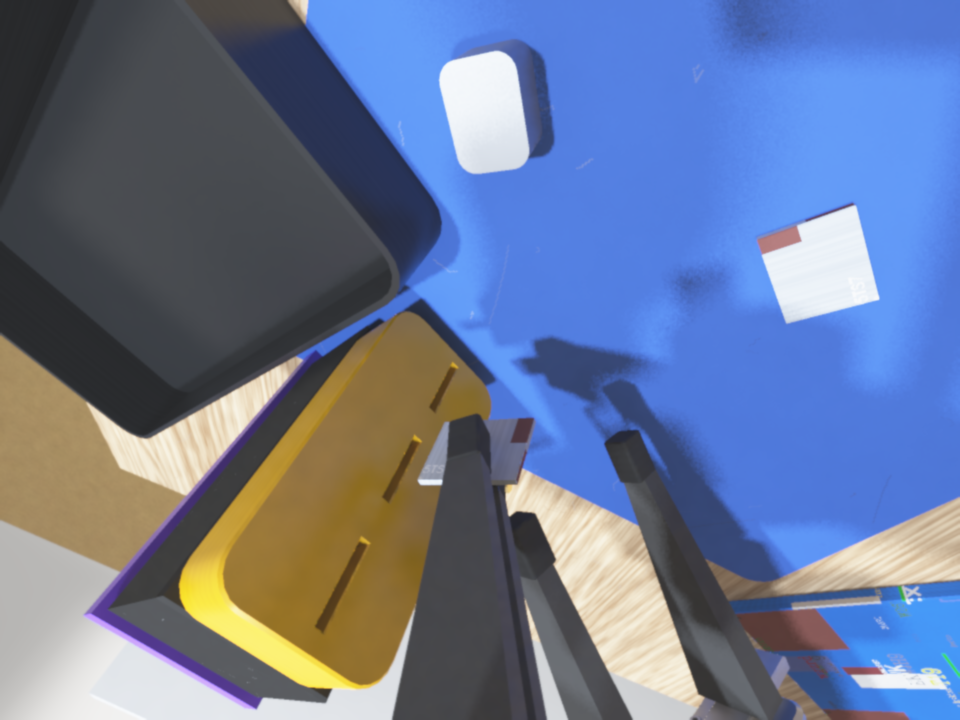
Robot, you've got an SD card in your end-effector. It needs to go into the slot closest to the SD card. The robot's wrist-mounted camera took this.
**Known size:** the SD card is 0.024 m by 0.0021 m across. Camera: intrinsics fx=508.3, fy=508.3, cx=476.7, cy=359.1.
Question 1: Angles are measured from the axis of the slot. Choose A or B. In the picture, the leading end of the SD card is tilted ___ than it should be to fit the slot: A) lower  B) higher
B
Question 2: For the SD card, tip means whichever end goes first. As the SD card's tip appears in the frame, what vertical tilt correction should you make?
Tip tilted down
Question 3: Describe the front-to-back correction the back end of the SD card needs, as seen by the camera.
Leaning toward the camera
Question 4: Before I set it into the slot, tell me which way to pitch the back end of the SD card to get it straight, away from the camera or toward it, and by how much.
Toward the camera by 12°
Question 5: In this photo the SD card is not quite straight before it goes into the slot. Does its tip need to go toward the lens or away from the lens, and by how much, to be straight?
Away from the lens, 12°
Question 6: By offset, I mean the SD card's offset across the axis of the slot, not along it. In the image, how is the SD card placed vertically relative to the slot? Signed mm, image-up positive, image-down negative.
+1.4 mm
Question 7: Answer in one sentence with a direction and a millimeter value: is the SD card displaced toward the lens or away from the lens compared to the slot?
It is displaced 4.9 mm away from the lens.
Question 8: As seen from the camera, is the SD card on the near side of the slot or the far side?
far
